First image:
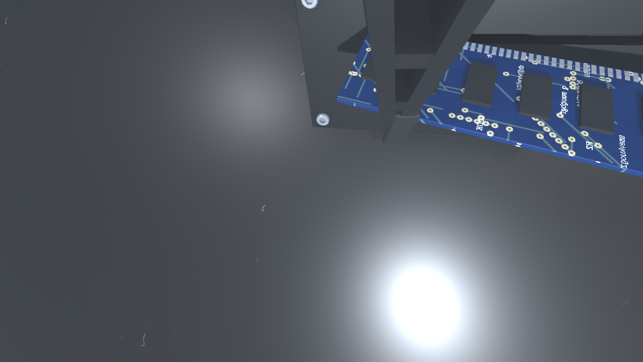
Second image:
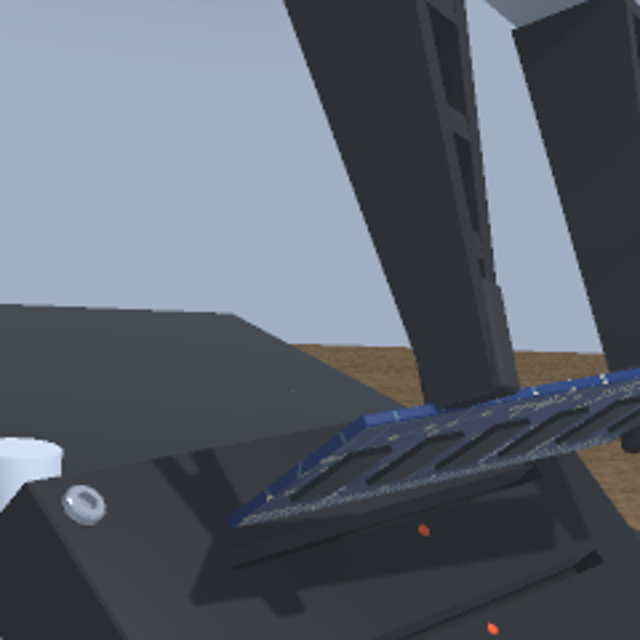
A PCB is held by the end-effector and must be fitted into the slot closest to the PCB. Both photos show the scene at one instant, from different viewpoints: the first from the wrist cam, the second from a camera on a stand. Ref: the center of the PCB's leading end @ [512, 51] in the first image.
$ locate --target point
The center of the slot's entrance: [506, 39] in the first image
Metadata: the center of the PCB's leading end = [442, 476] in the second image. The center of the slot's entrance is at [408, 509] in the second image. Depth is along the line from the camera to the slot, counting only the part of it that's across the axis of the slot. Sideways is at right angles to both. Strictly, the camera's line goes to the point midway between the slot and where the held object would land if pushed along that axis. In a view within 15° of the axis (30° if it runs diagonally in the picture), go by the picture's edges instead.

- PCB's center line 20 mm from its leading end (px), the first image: [505, 99]
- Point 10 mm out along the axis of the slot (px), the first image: [511, 54]
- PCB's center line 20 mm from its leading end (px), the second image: [521, 423]
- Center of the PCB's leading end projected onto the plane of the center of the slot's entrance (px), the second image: [408, 507]
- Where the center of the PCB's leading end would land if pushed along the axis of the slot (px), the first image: [507, 38]

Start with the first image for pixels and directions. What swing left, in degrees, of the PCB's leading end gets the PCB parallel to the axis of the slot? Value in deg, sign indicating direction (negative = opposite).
14

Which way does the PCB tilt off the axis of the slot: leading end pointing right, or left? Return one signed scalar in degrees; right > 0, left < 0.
14

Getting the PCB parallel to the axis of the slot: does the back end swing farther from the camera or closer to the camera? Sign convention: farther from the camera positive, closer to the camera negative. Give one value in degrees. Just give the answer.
-3

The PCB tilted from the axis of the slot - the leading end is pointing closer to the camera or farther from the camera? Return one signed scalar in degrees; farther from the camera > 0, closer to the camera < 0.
-3

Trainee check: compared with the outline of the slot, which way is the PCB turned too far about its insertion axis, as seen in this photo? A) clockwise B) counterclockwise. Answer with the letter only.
A

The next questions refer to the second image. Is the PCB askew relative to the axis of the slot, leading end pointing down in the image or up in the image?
Up

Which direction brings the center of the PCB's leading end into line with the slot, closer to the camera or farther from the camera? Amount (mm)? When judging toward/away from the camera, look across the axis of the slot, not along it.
0.5 mm closer

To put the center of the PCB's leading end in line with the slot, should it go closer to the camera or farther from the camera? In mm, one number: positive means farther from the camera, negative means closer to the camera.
-0.5
